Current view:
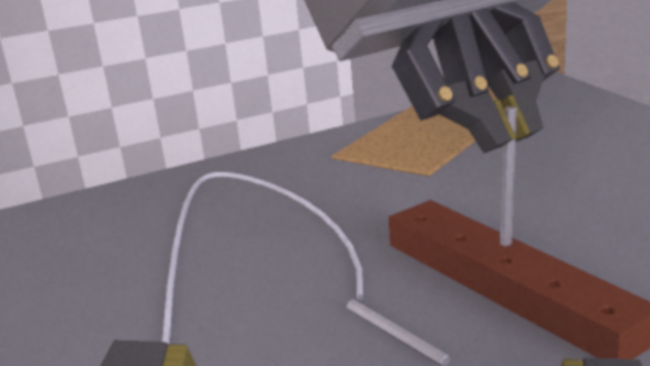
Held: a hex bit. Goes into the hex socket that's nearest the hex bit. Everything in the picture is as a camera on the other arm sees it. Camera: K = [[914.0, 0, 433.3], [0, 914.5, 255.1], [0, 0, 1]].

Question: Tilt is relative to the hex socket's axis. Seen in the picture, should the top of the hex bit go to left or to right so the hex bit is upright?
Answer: left
